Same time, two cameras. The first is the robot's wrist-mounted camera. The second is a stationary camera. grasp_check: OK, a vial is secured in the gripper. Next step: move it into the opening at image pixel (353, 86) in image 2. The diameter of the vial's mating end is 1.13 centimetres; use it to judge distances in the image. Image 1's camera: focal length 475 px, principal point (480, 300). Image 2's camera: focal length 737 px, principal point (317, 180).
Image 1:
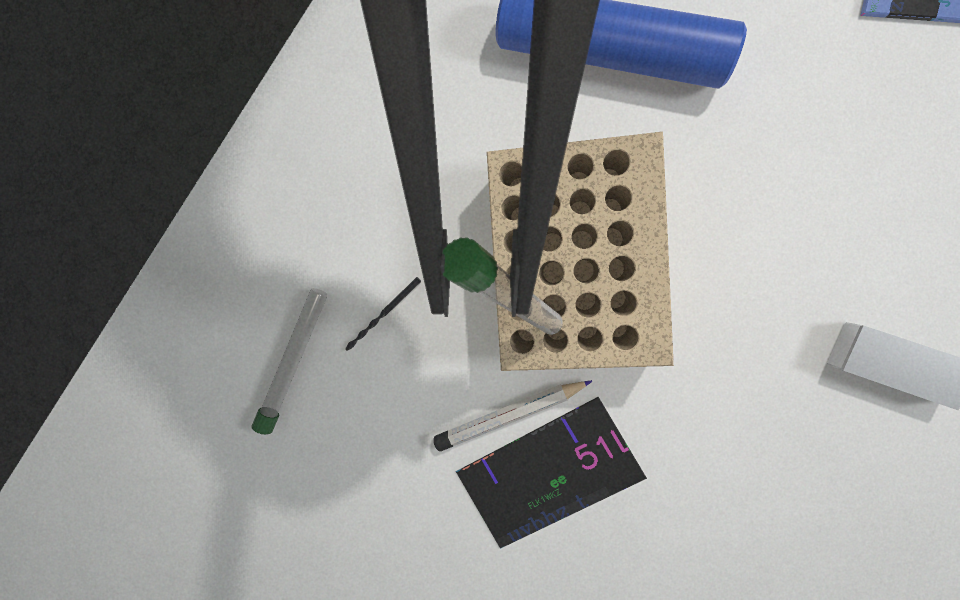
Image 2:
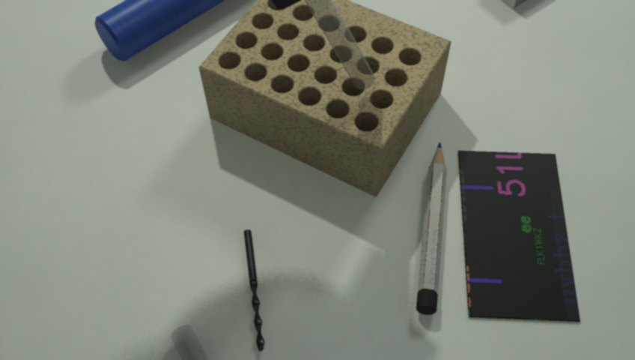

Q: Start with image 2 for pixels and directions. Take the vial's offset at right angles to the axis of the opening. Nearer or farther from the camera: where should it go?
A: farther
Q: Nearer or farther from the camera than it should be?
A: nearer
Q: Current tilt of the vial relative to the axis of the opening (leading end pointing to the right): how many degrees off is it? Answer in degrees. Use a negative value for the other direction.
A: 21
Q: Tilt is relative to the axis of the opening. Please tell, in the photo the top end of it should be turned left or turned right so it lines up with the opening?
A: right
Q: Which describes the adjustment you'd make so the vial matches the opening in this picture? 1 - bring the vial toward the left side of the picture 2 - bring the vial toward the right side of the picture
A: 1
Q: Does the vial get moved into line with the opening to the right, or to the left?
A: left
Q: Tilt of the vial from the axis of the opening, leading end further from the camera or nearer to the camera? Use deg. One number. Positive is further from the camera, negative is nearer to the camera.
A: 4
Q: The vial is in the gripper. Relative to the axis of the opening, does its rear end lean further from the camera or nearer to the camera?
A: Nearer
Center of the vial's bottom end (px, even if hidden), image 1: (551, 323)
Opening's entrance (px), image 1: (553, 307)
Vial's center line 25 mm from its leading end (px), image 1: (537, 313)
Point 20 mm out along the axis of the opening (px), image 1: (552, 310)
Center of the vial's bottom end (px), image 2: (365, 81)
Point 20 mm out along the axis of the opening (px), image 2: (354, 61)
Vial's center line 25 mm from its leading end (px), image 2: (348, 52)
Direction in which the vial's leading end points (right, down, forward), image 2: [0.38, 0.47, 0.80]
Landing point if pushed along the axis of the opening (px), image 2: (364, 92)
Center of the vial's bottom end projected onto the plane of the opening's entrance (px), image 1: (552, 321)
